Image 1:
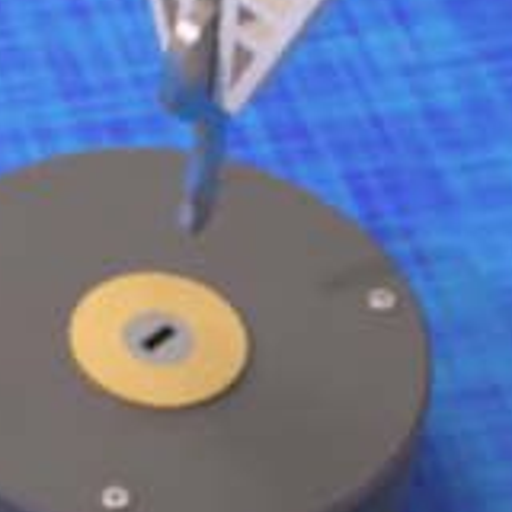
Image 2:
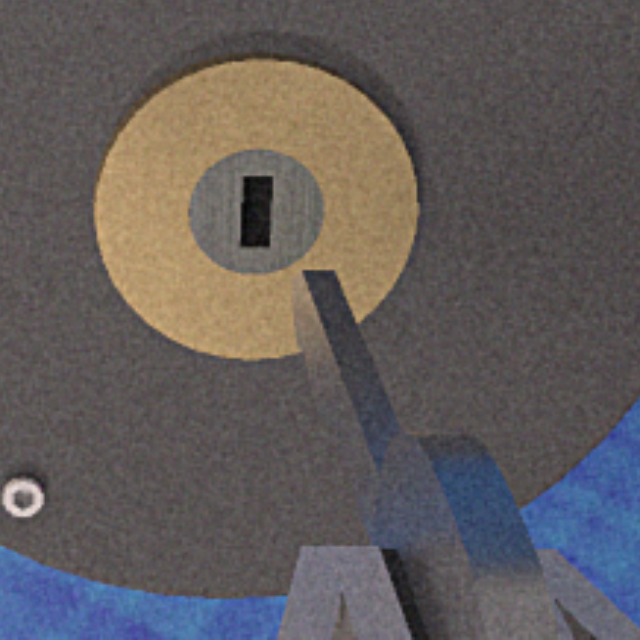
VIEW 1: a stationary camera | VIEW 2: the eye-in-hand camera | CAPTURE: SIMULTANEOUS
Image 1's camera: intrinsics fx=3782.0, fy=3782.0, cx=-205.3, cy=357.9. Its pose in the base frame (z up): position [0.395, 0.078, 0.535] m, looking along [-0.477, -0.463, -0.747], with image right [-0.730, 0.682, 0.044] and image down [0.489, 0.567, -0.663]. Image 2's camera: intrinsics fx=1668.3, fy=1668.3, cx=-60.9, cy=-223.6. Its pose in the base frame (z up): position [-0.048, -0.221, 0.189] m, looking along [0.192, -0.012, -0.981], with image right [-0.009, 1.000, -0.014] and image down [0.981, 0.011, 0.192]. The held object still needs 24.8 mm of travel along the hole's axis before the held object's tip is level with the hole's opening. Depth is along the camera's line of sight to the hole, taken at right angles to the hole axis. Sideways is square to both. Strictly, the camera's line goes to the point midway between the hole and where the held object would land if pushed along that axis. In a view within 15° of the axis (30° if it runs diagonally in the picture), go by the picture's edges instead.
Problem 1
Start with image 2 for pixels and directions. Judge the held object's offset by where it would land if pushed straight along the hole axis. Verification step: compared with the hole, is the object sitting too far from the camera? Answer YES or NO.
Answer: NO

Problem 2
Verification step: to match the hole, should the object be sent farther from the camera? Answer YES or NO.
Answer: YES

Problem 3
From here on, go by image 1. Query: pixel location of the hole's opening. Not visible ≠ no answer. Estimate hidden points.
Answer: [158, 338]

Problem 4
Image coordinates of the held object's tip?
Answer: [193, 228]

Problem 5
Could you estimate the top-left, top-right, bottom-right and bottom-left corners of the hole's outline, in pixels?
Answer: [137, 344], [166, 323], [178, 332], [150, 353]

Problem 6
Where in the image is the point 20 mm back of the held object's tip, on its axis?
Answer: [205, 148]

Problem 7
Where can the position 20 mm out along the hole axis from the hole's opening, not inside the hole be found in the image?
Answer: [171, 261]

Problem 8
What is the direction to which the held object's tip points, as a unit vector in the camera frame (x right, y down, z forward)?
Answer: [-0.02, 0.66, 0.75]

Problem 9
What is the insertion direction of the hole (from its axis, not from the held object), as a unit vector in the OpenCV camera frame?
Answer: [-0.04, 0.66, 0.75]

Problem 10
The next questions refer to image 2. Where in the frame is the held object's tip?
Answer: [308, 291]

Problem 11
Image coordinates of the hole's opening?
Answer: [256, 212]

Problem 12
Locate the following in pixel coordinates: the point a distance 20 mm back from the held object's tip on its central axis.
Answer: [363, 437]

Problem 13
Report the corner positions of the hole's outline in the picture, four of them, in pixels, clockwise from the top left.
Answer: [242, 176], [273, 176], [270, 248], [239, 248]

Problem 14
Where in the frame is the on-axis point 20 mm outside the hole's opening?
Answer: [296, 316]

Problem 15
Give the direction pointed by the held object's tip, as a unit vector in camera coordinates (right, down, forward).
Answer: [0.02, -0.21, 0.98]

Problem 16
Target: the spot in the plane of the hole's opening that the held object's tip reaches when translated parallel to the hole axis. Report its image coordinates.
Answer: [256, 164]

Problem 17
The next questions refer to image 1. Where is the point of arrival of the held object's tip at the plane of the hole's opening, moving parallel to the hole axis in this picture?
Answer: [176, 324]

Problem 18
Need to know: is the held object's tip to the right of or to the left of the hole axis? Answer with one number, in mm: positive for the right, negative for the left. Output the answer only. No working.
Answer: 2.7

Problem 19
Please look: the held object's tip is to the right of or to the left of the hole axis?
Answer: Right
